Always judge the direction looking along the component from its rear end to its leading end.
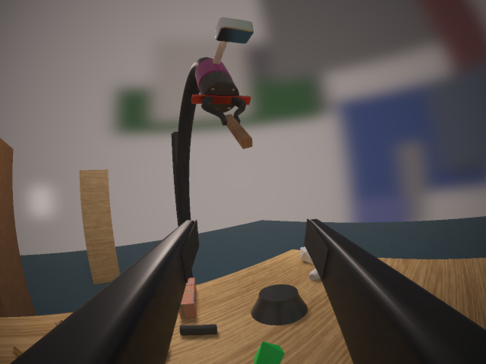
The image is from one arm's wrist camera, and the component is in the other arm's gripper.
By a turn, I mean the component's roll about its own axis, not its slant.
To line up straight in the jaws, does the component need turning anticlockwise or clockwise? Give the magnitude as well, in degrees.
Anticlockwise, 13 degrees
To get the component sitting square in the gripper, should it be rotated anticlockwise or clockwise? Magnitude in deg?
Anticlockwise, 13 degrees
